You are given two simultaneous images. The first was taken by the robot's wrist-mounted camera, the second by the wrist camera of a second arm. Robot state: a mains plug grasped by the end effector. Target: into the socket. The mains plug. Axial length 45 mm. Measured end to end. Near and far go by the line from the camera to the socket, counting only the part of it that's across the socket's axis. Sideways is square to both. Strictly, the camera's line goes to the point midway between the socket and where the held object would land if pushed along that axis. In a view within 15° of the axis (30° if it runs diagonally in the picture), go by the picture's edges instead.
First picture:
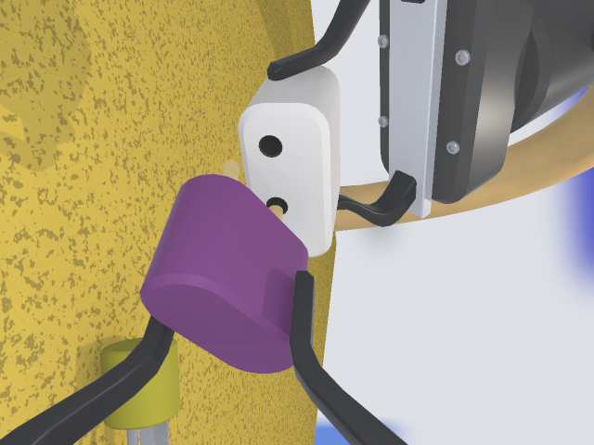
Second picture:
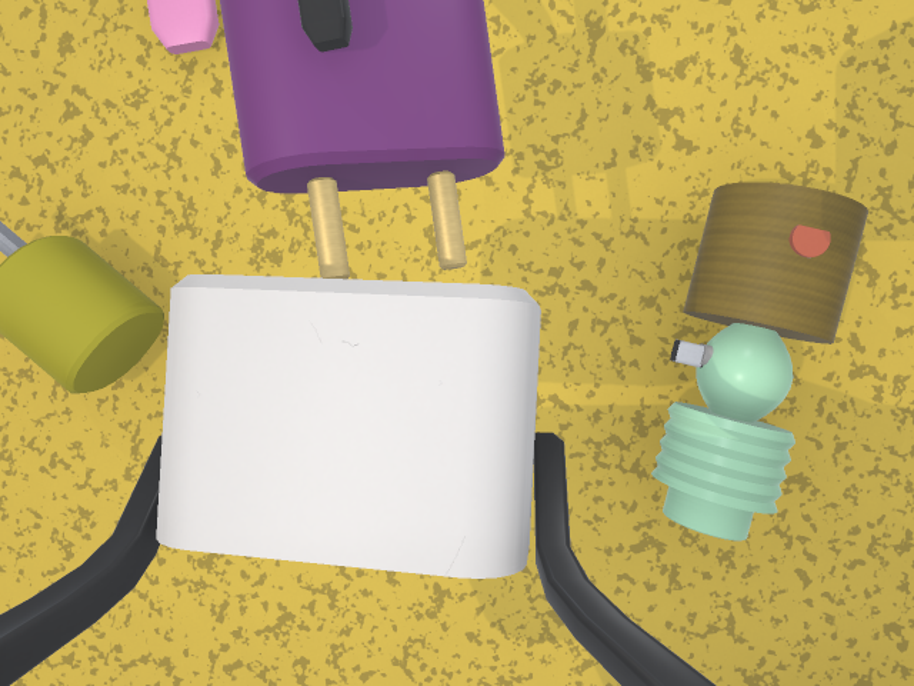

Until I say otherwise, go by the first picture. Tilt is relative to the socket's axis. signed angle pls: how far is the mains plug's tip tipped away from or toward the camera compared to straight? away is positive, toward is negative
-7.6°
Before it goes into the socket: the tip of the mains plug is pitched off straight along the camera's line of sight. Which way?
Toward the lens
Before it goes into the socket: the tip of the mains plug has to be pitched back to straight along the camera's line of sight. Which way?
Away from the lens
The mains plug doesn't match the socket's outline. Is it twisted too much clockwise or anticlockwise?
anticlockwise
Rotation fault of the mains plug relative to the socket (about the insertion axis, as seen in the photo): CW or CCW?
CCW
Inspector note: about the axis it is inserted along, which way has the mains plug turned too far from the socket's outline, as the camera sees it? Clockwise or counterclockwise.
counterclockwise
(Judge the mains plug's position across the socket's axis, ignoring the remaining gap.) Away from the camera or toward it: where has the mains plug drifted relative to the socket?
Away from it
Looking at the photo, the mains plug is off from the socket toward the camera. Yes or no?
No
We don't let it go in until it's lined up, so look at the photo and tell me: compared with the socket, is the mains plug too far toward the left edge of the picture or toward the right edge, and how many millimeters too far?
Toward the left edge, 3.6 mm
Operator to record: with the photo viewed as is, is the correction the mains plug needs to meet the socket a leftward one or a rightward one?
Rightward
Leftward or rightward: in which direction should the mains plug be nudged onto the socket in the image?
Rightward
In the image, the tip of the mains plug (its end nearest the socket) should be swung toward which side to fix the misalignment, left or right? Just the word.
right
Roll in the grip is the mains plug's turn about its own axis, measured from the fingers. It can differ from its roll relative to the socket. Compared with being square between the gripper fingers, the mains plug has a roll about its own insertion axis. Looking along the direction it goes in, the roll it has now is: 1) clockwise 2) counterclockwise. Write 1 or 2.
2
